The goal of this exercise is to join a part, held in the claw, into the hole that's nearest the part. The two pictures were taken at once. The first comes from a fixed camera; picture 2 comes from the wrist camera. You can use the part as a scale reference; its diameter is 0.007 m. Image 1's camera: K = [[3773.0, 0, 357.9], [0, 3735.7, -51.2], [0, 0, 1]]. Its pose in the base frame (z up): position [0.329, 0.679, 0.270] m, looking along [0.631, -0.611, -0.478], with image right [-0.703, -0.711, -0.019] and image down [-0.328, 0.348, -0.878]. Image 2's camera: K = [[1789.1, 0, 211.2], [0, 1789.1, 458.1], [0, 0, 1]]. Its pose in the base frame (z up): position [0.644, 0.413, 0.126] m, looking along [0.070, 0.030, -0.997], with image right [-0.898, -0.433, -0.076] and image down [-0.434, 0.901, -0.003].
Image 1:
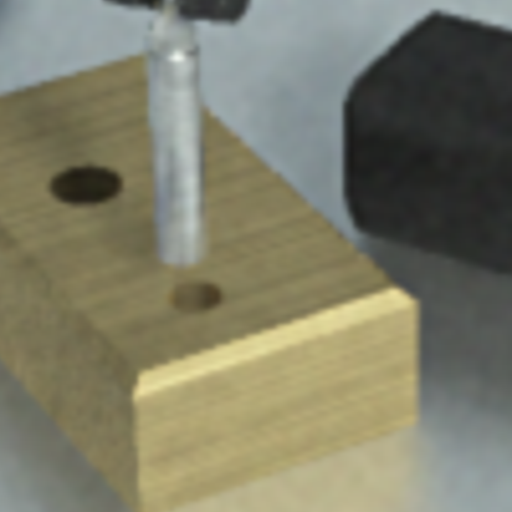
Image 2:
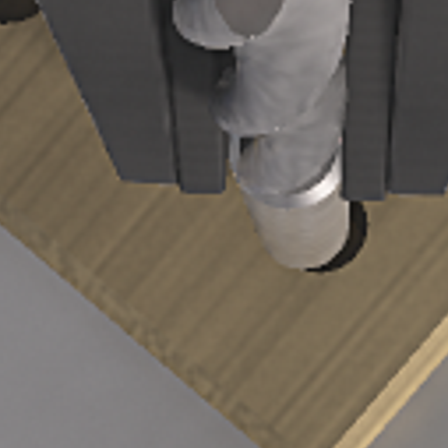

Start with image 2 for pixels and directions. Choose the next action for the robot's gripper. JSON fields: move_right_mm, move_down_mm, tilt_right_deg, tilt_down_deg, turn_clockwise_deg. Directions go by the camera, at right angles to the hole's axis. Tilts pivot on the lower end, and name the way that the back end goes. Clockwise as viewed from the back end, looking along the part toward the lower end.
{"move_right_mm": 1.2, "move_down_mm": -0.9, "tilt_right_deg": 0, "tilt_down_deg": 0, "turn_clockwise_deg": 0}
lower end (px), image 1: (182, 255)
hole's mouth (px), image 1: (195, 296)
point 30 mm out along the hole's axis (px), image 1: (186, 110)
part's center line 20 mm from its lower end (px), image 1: (176, 130)
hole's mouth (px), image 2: (319, 225)
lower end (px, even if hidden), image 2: (303, 224)
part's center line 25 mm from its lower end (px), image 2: (292, 170)
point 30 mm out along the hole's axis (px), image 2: (312, 161)
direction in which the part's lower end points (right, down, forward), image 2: [0.08, 0.00, 1.00]
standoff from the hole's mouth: 7 mm
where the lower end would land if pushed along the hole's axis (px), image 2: (305, 235)
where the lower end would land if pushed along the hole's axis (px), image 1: (184, 298)
